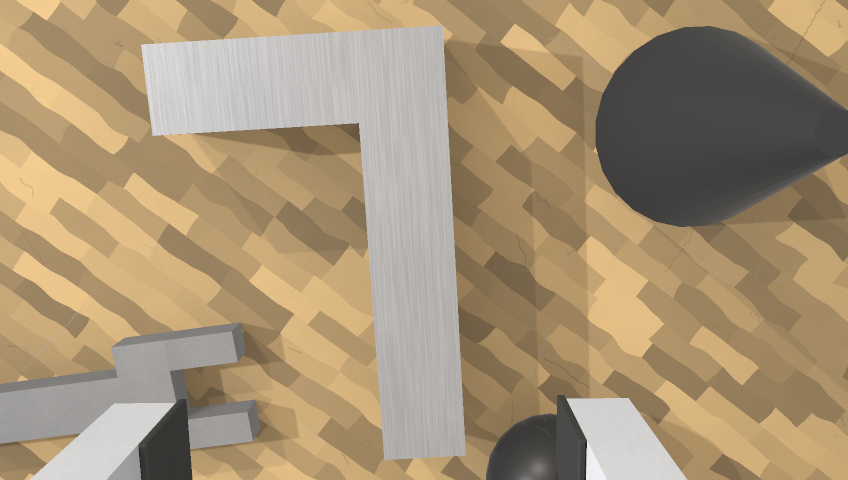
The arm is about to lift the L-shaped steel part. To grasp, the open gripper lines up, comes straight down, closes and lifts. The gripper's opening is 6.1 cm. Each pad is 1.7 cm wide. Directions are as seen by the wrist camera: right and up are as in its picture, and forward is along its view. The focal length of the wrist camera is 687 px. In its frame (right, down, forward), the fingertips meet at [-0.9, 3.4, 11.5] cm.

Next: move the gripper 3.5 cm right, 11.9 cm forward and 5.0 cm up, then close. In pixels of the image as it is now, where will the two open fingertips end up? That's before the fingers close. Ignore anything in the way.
[411, 194] and [591, 191]

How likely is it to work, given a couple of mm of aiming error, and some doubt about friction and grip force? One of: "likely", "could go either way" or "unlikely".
unlikely

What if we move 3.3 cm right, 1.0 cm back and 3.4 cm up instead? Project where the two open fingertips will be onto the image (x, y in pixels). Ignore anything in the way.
[384, 242] and [784, 237]

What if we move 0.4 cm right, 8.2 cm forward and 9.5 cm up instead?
[300, 30] and [513, 27]
